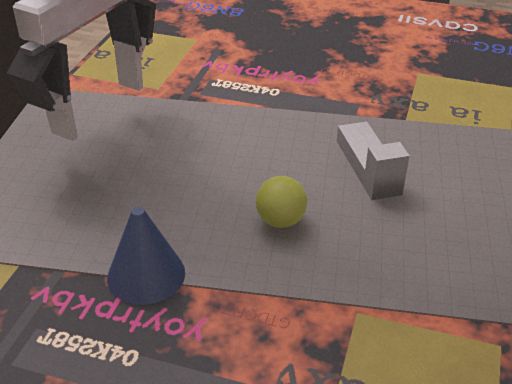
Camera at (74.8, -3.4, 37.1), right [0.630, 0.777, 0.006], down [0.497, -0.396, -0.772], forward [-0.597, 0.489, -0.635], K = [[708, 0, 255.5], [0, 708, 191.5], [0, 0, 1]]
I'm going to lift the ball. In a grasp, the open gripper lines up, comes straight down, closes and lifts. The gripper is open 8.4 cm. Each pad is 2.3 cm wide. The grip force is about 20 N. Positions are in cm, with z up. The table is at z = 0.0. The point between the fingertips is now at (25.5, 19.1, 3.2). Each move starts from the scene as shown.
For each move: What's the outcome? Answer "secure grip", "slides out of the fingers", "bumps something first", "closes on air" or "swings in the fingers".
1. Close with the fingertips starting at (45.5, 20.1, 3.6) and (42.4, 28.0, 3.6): slides out of the fingers
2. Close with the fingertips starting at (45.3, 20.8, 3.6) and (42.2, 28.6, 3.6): slides out of the fingers
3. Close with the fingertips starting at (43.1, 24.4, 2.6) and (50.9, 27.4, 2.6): bumps something first
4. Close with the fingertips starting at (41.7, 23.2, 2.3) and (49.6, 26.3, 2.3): secure grip
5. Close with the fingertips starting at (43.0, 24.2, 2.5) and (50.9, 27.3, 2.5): bumps something first
